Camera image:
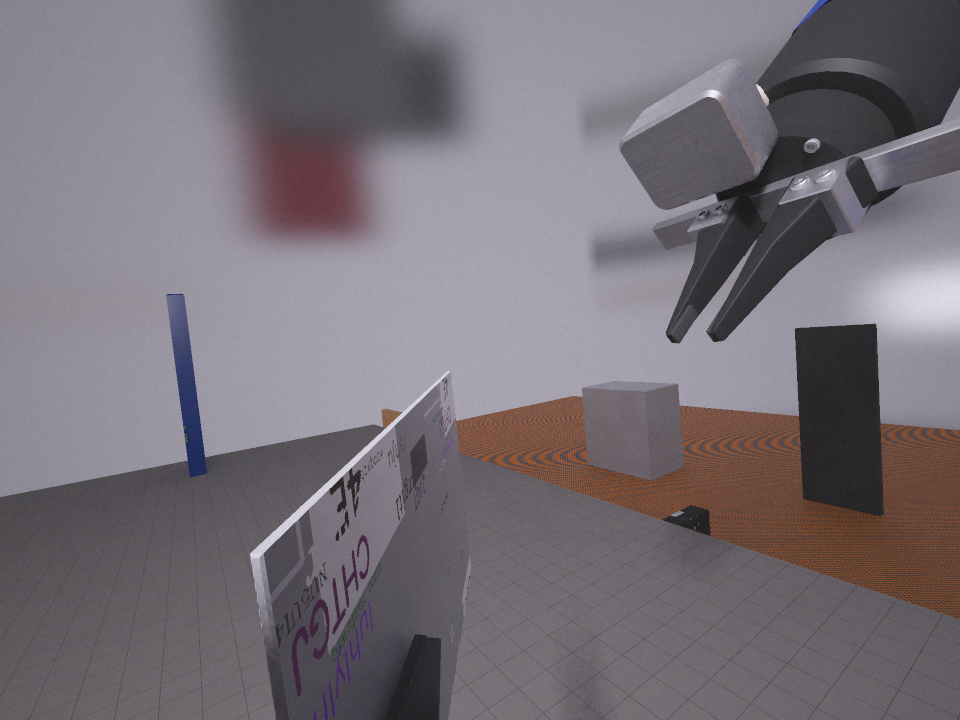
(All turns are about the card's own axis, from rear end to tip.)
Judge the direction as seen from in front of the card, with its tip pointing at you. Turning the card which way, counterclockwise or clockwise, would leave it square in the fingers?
Counterclockwise
